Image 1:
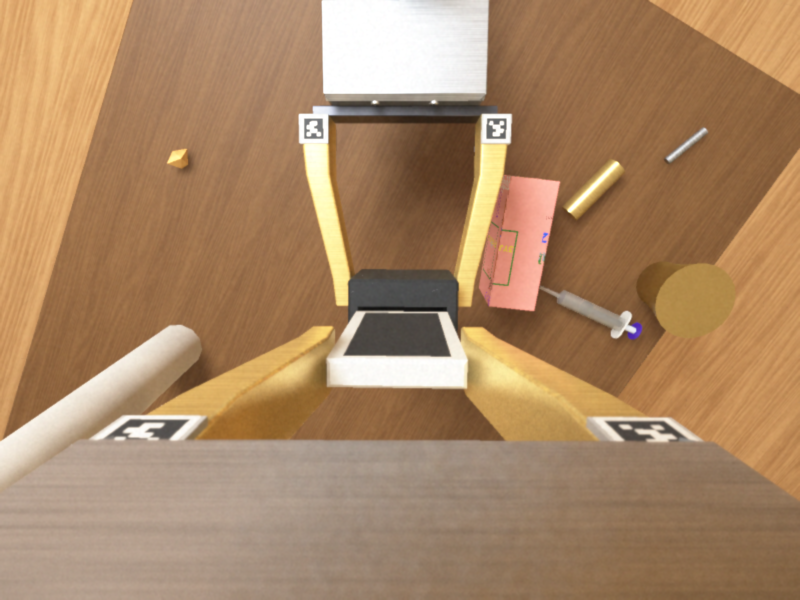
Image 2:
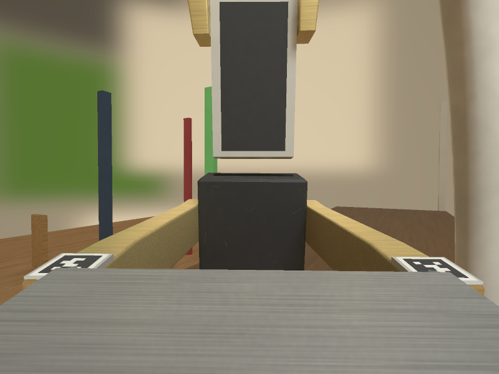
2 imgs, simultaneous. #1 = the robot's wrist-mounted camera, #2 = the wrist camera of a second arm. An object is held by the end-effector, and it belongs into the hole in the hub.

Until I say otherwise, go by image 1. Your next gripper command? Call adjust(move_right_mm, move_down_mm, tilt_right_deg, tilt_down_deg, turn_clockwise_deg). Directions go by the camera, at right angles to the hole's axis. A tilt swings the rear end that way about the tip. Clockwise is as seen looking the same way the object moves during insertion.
adjust(0.0, 0.0, 0, 0, 0)
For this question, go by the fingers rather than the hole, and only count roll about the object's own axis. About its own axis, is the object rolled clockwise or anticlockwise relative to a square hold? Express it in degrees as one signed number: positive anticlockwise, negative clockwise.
0
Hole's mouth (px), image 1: [402, 316]
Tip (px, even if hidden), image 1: [401, 320]
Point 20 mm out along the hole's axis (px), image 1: [401, 324]
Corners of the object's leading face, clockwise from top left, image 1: [359, 313], [444, 314], [444, 328], [359, 327]
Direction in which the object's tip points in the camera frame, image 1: [0.02, -0.16, 0.99]
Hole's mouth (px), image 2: [253, 174]
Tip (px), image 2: [253, 158]
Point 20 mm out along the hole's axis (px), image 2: [253, 144]
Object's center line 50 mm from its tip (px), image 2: [253, 78]
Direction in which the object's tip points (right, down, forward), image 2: [0.00, 0.99, 0.16]
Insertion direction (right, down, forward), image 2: [-0.01, 0.99, 0.16]
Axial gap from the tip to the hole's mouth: 10.9 mm
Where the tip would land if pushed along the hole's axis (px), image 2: [253, 174]
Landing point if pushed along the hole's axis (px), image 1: [402, 316]
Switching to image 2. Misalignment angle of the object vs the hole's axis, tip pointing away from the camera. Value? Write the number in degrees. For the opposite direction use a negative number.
0
